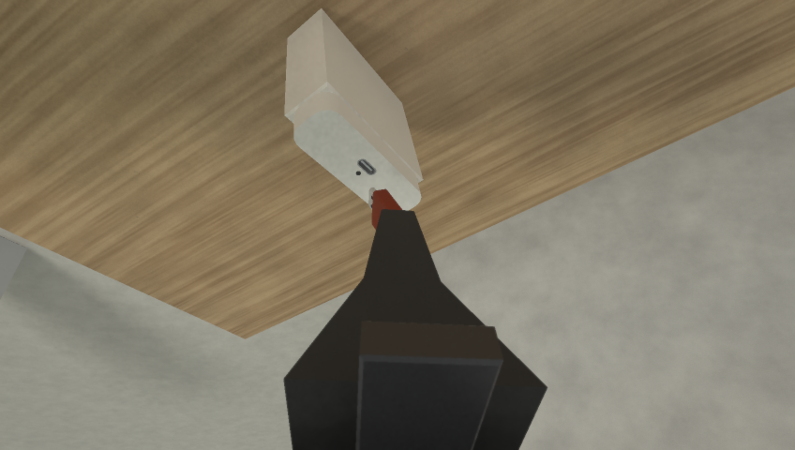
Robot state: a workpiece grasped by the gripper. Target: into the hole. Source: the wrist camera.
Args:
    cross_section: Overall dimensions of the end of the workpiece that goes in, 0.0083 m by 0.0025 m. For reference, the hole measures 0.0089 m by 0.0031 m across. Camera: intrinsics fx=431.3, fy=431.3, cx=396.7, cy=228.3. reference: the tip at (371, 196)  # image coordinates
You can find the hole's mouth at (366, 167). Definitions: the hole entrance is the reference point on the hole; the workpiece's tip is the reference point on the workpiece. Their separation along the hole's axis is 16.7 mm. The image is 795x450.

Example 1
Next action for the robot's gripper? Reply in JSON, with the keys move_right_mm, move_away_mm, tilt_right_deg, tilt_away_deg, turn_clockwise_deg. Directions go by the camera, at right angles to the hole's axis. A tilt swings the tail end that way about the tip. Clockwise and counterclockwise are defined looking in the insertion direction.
{"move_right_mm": -0.1, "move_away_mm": -0.2, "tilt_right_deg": -16, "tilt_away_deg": 10, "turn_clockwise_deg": -43}
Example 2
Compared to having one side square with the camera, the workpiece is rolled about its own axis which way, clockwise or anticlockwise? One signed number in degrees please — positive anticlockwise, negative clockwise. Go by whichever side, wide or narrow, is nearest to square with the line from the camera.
-32
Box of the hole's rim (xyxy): [358, 159, 375, 174]
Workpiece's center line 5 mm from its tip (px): (376, 203)
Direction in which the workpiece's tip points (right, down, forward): [-0.40, -0.56, 0.73]
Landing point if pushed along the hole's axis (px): (367, 167)
